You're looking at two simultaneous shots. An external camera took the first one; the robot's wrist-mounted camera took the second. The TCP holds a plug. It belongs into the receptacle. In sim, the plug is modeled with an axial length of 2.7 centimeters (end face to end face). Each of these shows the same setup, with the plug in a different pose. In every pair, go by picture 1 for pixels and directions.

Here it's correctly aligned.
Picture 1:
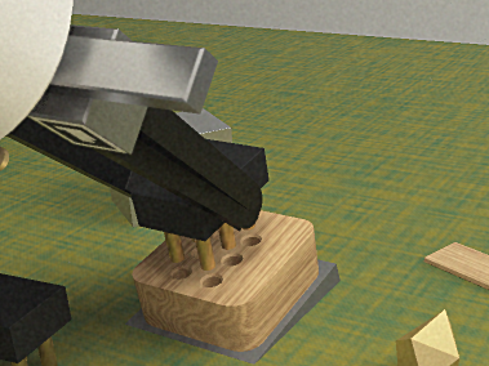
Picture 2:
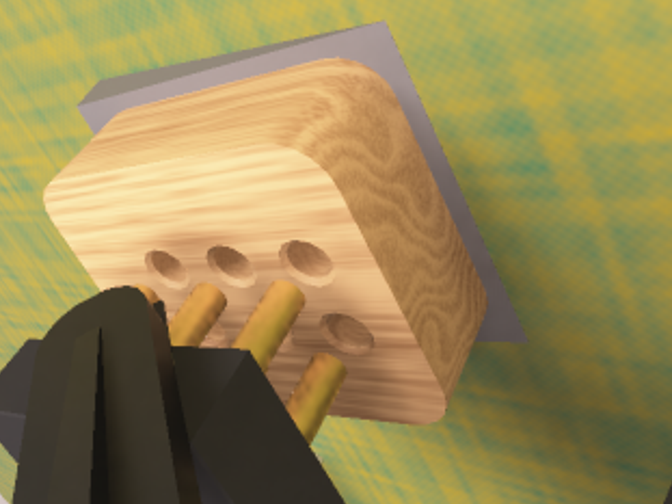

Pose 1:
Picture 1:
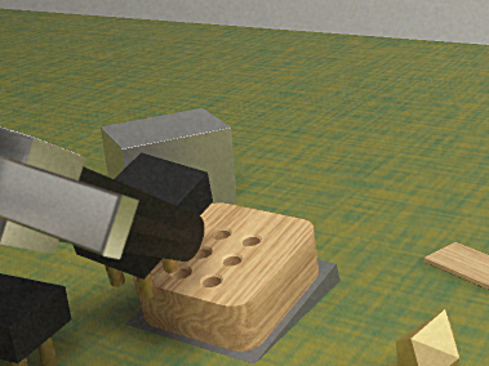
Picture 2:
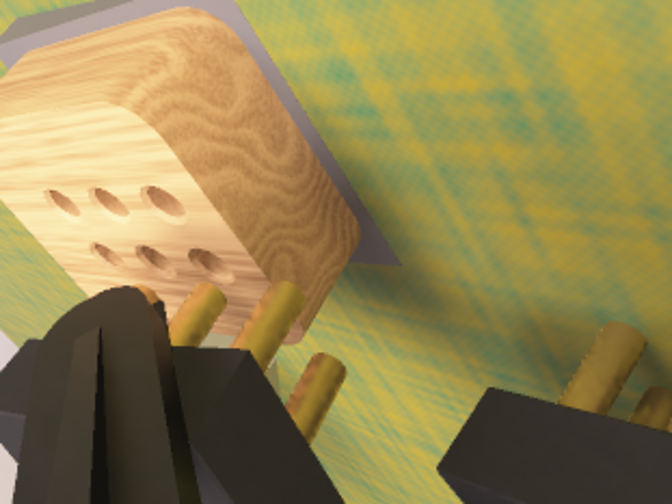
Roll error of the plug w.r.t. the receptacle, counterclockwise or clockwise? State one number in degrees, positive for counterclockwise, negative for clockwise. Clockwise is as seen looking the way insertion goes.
0

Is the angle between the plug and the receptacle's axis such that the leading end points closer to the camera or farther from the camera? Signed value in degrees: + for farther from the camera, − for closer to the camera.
10

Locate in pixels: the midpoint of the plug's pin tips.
[155, 262]

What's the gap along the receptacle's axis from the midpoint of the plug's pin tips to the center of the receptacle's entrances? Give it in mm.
6.5 mm

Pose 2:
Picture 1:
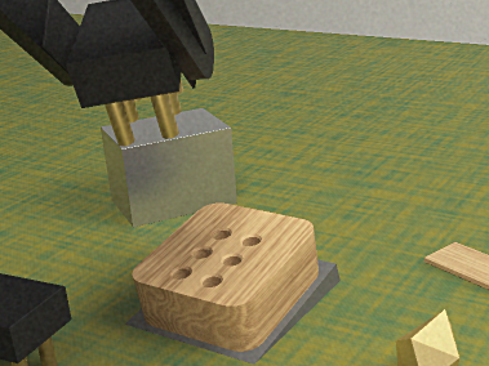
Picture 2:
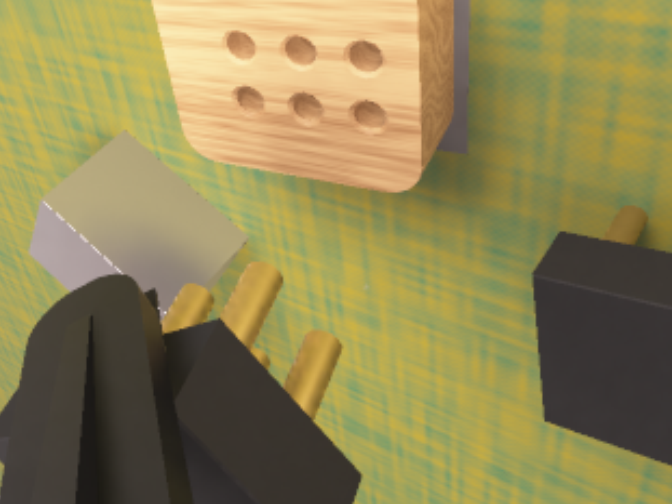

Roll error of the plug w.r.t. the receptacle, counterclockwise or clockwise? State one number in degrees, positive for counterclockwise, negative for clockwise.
32

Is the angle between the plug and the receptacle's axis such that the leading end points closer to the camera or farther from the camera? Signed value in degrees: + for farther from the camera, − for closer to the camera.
4

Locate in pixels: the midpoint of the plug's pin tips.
[152, 115]

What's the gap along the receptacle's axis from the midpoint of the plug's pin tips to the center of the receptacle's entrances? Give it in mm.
57.7 mm

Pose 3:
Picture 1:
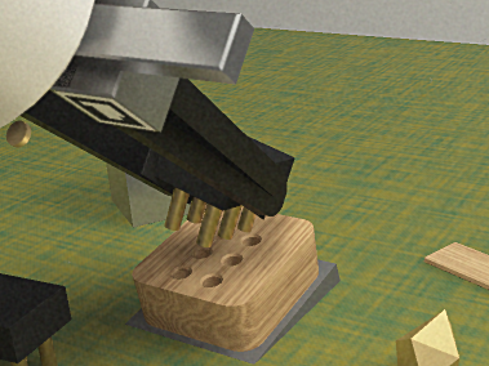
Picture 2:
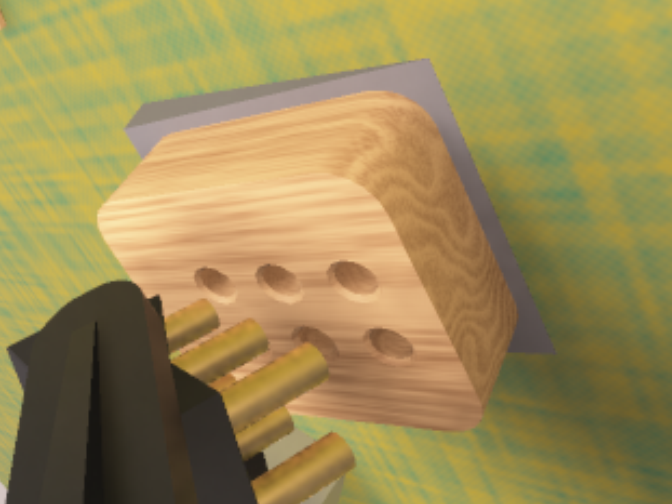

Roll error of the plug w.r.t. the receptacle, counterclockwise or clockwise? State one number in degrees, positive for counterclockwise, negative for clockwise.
0

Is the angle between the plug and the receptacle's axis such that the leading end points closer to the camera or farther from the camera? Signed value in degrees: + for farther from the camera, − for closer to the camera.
-8

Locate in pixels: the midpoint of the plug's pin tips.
[209, 228]

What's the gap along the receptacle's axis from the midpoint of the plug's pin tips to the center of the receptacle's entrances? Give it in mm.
14.8 mm

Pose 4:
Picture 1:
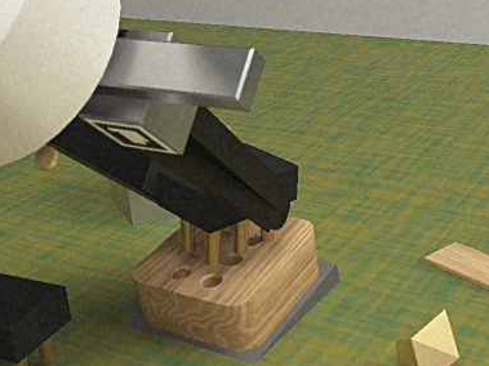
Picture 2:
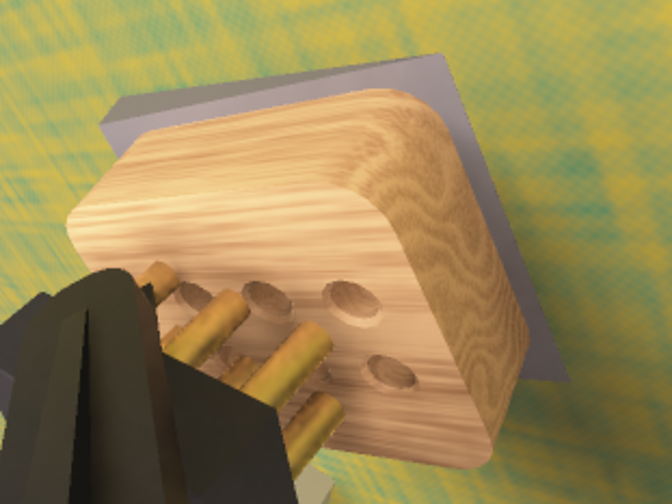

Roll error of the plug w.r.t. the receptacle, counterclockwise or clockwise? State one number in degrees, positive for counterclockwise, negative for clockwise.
-15

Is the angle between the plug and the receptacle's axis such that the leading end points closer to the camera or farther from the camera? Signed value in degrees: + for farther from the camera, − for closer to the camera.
-4

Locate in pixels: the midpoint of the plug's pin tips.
[228, 243]

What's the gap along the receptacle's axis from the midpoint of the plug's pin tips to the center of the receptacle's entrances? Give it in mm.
3.0 mm
